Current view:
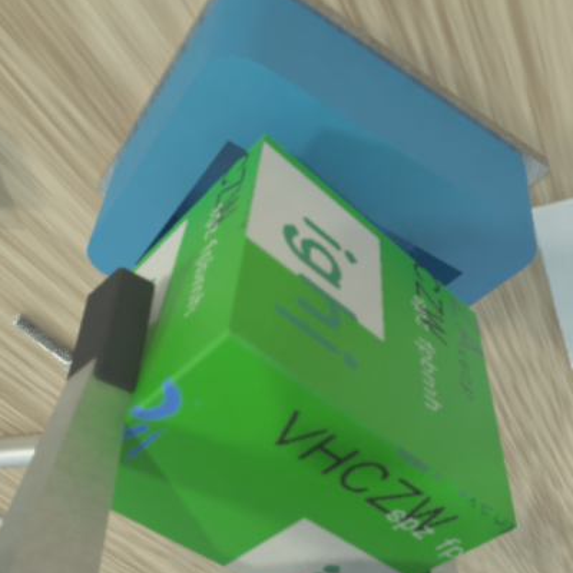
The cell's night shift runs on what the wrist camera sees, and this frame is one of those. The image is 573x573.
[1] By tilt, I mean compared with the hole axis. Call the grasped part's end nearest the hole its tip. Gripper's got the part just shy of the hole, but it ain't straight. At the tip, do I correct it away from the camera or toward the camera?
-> Toward
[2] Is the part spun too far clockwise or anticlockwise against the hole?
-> clockwise
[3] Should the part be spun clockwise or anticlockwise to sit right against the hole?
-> anticlockwise
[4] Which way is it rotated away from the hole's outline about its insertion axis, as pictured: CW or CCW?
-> CW
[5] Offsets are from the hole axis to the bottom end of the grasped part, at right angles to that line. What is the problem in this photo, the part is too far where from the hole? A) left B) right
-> B
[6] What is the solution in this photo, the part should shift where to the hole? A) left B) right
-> A
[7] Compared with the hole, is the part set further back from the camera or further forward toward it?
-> Further forward
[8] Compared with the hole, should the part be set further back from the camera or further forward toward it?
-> Further back
